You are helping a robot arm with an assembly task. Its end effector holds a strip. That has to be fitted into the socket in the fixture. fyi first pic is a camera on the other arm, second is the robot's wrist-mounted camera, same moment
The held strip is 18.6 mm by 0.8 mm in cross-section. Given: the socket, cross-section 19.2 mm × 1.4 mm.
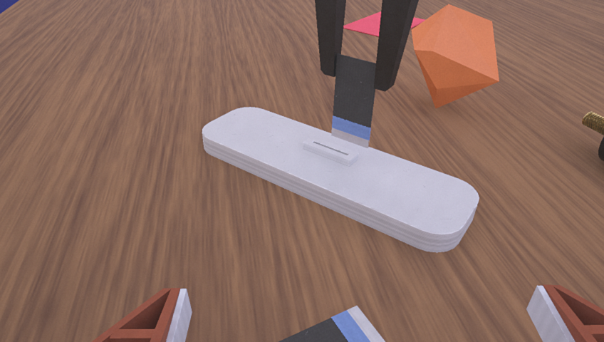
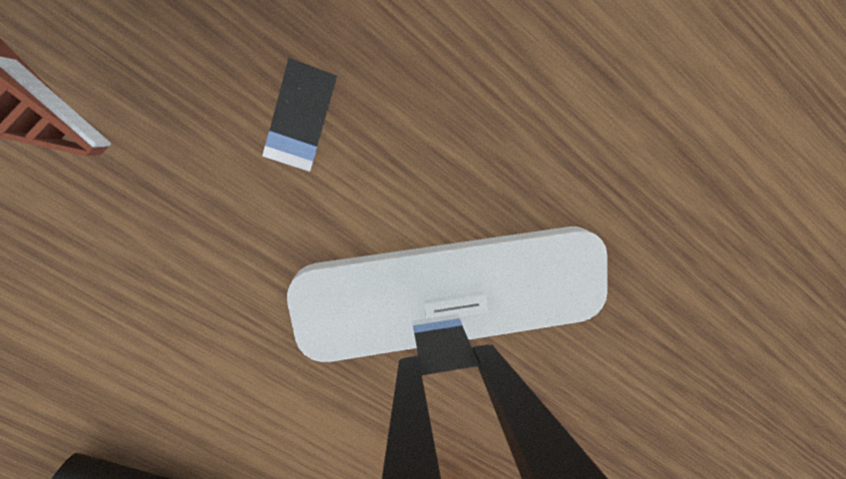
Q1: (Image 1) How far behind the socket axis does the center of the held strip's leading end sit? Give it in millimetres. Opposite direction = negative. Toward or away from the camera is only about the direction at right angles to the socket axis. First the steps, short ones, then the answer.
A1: Image 1: tip at [349, 141], socket at [330, 147]
Image 2: tip at [434, 318], socket at [456, 308]
Let g be the gap along the axis, d the offset away from image 1's camera, and s the offset to the right in image 1
s ≈ 8.5 mm
In image 1 it looks 3.3 mm out along the axis: 0.86 g + 0.52 d - 0.01 s = 3.3
In image 2 it looks 0.1 mm out along the axis: 0.44 g + 0.87 d + 0.2 s = 0.1
Solving: g = 7.3 mm, d = -5.5 mm
Answer: -5.5

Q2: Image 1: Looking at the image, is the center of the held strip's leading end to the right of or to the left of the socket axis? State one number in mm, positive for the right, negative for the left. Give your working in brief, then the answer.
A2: Tip at [349, 141], socket at [330, 147]
Gap along the axis ≈ 7.3 mm
Pushed straight in, it lands at [348, 155]
Its miss has a component of 18.5 px to the right
Scale that way ≈ 2.18 px/mm
Offset = 18.5 / 2.18 = 8.5 mm
Answer: 8.5

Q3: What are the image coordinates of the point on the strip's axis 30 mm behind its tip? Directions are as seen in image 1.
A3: [355, 77]

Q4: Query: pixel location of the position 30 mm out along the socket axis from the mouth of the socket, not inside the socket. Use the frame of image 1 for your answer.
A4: [334, 87]

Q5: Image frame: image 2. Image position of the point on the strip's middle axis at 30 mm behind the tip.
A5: [446, 357]

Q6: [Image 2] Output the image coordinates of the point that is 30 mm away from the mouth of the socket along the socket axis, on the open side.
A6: [472, 343]

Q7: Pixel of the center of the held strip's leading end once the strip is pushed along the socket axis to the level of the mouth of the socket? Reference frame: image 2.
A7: [432, 310]

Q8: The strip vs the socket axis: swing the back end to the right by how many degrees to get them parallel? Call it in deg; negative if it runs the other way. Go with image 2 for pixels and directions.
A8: 0

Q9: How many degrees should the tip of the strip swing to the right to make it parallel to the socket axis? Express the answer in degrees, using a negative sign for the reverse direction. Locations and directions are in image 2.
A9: 0
